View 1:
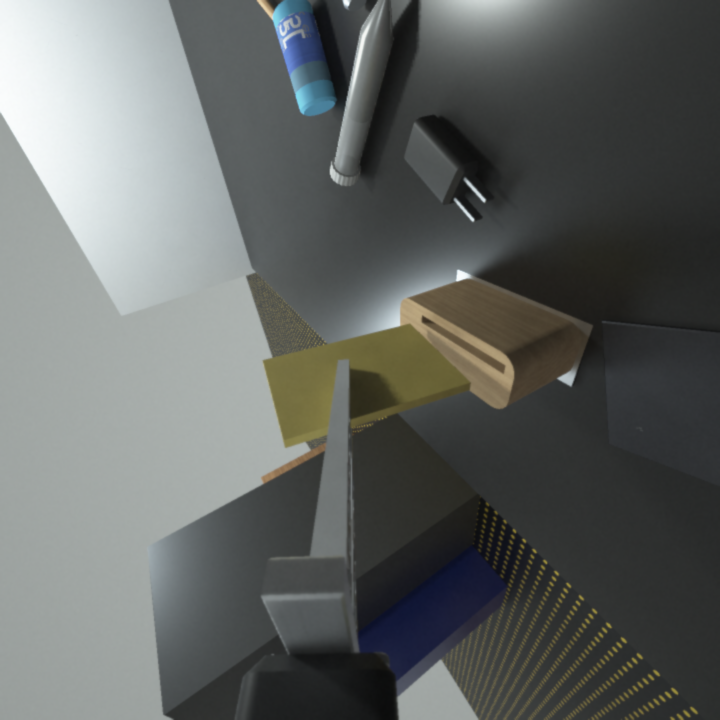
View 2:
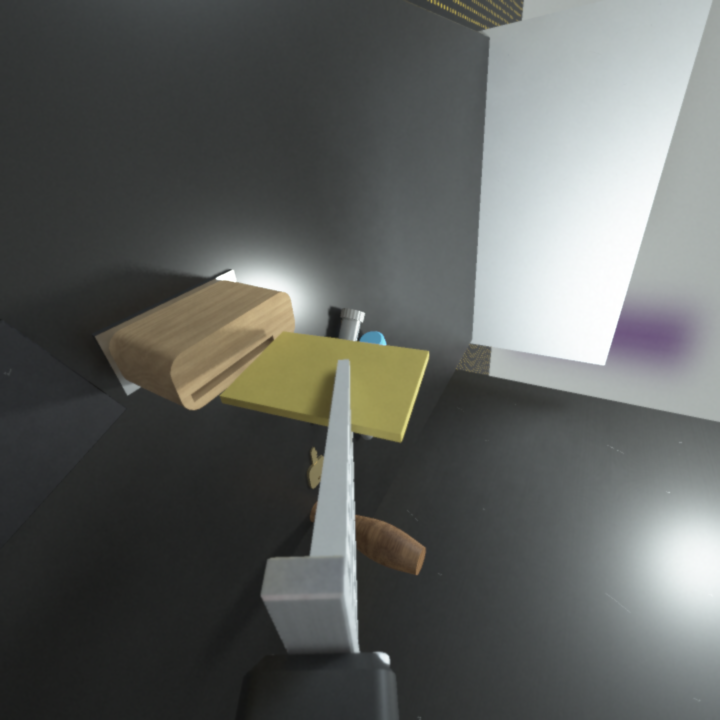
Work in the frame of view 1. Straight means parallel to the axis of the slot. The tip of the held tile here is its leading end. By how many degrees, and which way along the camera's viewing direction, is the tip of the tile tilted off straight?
7.8° toward the camera
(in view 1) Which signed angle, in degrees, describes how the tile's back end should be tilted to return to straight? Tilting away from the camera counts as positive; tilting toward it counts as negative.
-7.8°
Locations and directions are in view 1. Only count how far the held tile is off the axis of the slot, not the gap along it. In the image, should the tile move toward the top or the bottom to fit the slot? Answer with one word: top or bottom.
top
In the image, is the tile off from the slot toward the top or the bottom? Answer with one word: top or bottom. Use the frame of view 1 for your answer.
bottom
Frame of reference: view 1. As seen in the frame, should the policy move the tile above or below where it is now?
Above
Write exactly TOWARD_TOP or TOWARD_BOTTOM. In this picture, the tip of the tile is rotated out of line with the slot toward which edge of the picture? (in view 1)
TOWARD_BOTTOM
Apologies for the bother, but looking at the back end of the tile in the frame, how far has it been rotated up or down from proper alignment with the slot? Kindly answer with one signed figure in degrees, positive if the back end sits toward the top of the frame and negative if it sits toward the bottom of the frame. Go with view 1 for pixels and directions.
+6.7°
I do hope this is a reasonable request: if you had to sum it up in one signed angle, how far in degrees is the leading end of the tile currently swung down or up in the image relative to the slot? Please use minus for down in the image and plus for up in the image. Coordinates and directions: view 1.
-6.7°
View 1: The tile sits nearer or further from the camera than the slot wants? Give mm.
Further, 4.2 mm.
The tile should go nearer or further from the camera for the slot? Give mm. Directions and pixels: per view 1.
Nearer, 4.2 mm.
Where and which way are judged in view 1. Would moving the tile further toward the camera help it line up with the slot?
Yes
